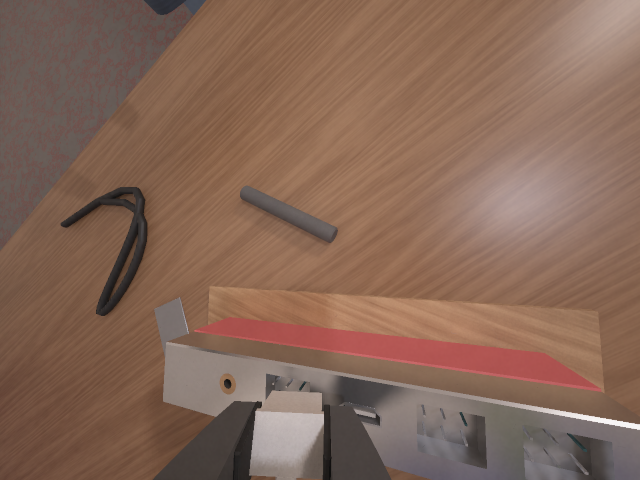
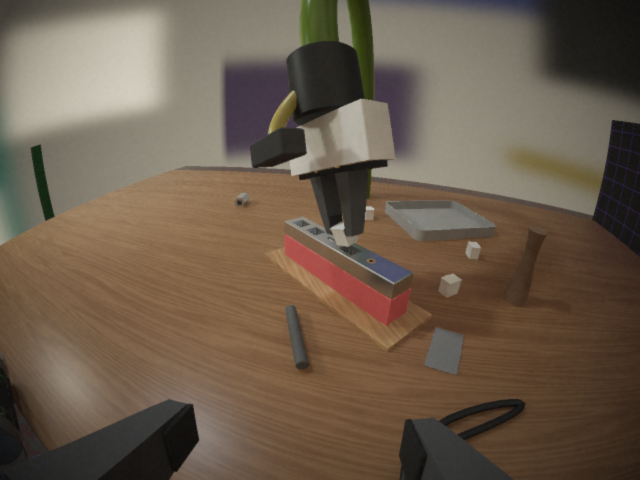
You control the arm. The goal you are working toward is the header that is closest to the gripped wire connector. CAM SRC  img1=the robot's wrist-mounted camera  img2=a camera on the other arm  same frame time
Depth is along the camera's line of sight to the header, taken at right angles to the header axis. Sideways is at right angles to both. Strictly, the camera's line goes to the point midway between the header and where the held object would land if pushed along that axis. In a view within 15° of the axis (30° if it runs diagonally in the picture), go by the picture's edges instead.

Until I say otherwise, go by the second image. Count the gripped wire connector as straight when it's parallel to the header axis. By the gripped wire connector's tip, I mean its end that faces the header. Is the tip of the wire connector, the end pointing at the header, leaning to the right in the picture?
Yes
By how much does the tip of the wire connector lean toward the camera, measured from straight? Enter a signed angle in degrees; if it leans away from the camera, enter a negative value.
2°
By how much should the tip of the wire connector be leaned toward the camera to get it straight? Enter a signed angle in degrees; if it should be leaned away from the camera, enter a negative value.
-2°
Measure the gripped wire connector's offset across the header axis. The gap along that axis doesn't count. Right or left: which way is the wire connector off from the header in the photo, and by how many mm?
Left, 3.1 mm
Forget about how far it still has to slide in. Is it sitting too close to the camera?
No
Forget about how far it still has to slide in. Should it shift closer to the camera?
Yes
